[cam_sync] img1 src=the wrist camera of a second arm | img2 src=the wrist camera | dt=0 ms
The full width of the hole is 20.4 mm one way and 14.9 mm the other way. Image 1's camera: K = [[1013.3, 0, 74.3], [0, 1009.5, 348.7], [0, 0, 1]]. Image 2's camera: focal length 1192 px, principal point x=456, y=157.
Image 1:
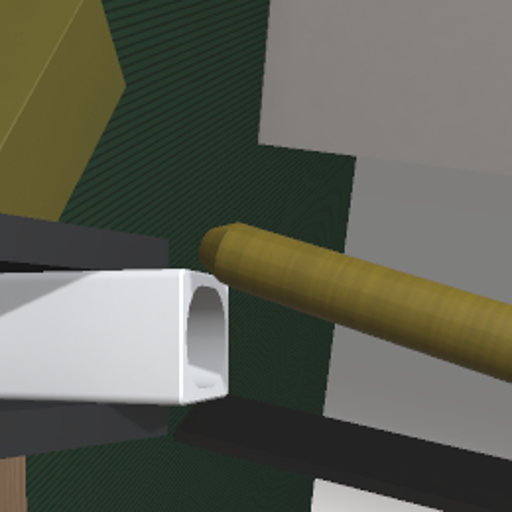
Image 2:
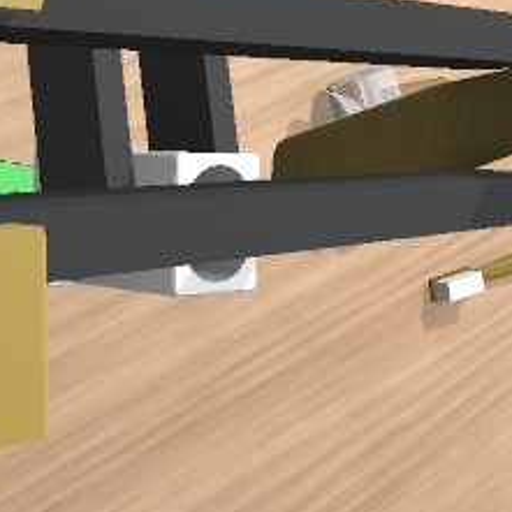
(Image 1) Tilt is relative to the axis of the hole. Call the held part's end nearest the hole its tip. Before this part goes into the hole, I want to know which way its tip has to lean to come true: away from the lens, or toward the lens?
Toward the lens
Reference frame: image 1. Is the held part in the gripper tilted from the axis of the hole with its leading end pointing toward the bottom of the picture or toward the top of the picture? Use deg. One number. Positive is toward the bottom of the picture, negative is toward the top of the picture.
-18
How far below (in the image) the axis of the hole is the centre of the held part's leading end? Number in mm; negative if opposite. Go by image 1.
-13
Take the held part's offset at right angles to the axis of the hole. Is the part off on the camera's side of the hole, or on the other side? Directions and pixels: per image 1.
the camera's side
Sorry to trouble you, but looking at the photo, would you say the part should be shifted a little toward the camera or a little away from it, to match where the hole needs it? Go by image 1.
away
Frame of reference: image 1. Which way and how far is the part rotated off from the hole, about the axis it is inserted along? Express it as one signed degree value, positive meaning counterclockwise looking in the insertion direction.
-7°
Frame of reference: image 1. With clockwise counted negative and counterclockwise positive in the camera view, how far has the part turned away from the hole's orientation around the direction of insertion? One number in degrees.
-7°
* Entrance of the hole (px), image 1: x=207, y=337
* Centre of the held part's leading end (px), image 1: x=213, y=248
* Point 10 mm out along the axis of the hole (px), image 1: x=275, y=337
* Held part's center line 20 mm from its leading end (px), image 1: x=348, y=292
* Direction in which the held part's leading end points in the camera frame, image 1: [-0.79, -0.33, 0.51]
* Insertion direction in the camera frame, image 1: [-0.92, -0.01, 0.40]
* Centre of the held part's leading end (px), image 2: x=284, y=177
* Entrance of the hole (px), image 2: x=218, y=223
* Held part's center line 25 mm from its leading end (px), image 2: x=351, y=158
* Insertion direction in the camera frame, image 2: [-0.79, -0.02, 0.61]
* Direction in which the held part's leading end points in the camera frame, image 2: [-0.55, 0.14, 0.82]
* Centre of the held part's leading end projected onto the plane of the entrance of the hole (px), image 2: x=272, y=177
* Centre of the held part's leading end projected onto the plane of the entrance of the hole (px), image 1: x=191, y=249
